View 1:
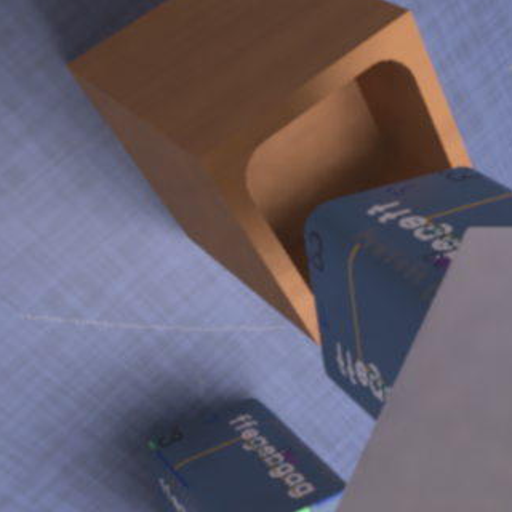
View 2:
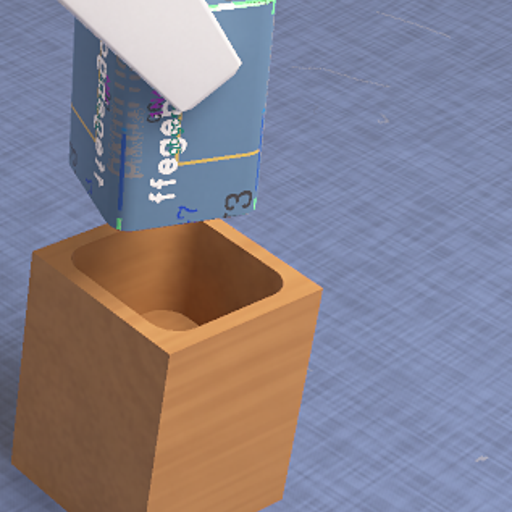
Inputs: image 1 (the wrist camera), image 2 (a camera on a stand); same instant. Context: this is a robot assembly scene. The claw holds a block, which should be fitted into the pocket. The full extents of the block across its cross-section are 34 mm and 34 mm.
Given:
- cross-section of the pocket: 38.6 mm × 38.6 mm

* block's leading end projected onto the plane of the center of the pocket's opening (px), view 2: [147, 284]
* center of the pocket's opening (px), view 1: [362, 188]
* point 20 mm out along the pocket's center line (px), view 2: [187, 195]
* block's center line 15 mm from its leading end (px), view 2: [165, 124]
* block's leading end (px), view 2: [161, 184]
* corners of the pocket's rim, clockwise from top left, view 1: [231, 165], [401, 44], [468, 207], [326, 319]
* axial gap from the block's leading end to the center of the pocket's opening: 26.7 mm
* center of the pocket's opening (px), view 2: [177, 269]
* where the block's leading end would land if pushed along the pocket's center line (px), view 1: [324, 222]
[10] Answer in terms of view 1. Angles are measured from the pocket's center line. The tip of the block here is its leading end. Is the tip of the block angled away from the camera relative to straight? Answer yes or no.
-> yes
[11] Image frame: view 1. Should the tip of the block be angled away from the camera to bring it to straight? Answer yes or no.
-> no
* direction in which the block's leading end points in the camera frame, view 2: [-0.02, 0.83, 0.55]
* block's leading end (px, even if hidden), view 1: [402, 275]
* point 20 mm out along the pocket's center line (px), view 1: [422, 224]
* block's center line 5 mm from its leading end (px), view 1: [417, 286]
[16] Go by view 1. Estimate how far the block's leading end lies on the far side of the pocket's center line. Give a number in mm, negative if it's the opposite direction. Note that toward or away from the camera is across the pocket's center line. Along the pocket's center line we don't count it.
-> -3.4
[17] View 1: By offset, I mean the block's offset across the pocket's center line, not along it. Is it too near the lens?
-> Yes
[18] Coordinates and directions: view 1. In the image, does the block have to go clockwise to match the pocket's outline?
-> No.
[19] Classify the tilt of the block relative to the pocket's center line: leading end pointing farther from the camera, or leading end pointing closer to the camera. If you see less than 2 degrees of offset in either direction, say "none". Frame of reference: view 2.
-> none
